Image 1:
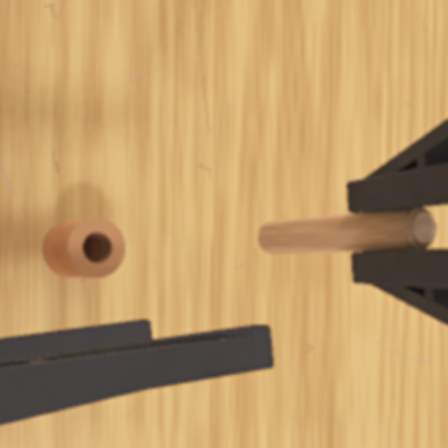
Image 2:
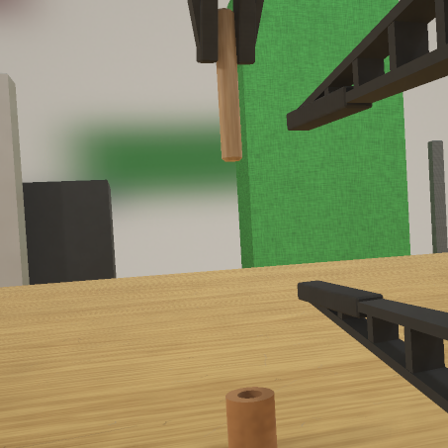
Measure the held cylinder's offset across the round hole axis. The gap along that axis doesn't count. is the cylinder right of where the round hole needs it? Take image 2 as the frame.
no
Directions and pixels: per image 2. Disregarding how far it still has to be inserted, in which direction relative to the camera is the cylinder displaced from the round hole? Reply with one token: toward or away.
away
